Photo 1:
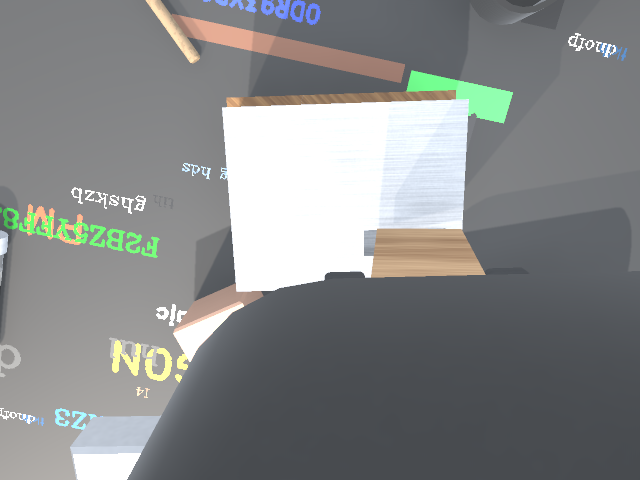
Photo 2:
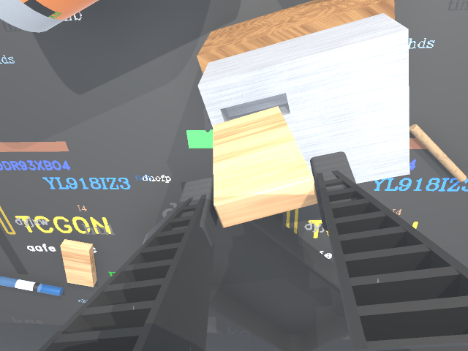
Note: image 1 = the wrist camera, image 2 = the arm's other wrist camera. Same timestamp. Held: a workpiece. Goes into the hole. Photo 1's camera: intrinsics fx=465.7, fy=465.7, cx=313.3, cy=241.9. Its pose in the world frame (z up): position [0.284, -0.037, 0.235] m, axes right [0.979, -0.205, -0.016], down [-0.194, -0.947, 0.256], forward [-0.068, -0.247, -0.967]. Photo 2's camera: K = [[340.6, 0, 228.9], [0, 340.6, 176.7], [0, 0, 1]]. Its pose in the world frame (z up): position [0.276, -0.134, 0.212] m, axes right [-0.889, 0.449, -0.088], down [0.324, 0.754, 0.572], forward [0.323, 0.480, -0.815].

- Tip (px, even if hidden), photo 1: (418, 240)
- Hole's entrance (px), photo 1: (404, 242)
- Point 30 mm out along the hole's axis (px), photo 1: (422, 270)
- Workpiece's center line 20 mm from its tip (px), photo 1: (421, 260)
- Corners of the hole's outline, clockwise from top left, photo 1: (364, 230), (445, 228), (444, 254), (364, 256)
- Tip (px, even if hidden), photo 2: (247, 124)
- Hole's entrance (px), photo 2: (255, 111)
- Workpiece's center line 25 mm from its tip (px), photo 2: (254, 153)
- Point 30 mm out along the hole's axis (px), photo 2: (252, 148)
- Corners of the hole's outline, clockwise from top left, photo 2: (220, 109), (285, 92), (290, 113), (226, 128)
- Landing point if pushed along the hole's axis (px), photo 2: (248, 117)
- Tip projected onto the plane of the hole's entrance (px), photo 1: (414, 235)
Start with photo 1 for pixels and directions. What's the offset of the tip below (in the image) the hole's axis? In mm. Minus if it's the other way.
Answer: -2.3
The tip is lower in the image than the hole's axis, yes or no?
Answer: No
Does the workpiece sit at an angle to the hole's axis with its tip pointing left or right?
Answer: Right
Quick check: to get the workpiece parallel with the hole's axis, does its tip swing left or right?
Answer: Left
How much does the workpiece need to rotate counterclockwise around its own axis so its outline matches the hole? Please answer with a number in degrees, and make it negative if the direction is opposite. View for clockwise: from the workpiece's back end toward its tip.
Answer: 0.0
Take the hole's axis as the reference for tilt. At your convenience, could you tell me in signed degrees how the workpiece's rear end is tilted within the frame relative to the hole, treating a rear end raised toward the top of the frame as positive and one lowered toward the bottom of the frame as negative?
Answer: -2.2°
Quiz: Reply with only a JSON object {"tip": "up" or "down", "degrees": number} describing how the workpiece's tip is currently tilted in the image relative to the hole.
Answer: {"tip": "up", "degrees": 2.2}
